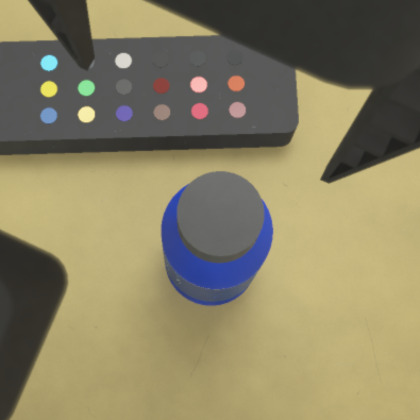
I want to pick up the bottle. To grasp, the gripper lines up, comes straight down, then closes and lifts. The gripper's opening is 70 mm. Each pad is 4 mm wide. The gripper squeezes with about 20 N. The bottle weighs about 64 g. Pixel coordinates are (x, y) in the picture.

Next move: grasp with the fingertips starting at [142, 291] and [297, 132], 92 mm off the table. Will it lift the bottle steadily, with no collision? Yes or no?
No
